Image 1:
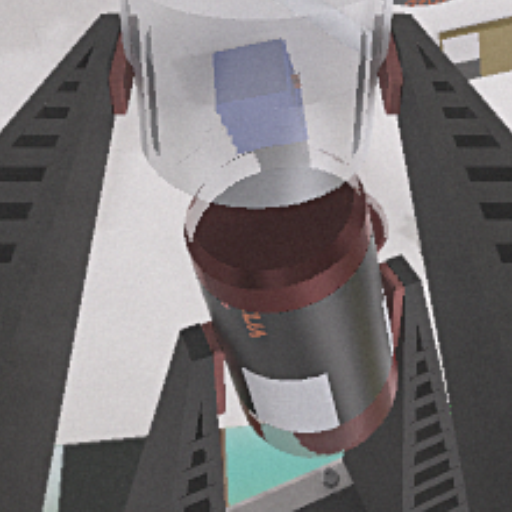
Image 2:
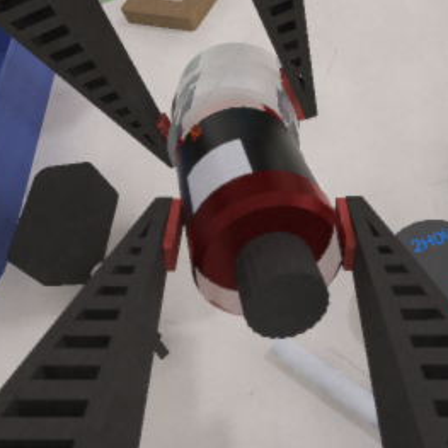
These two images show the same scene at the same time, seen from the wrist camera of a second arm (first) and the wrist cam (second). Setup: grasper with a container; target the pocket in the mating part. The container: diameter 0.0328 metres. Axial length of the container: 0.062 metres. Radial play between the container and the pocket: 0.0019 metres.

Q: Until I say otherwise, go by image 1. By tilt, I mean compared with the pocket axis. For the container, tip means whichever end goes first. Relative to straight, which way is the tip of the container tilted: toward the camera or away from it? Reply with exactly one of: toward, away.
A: toward

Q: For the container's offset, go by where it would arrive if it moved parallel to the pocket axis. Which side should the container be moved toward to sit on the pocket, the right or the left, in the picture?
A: left

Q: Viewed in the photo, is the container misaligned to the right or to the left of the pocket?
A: Right

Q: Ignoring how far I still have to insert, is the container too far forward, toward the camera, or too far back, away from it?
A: It's too far forward.

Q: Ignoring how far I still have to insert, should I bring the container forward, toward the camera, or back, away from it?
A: I should bring it back.

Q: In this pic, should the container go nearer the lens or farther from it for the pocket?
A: Farther

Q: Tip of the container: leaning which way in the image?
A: Left
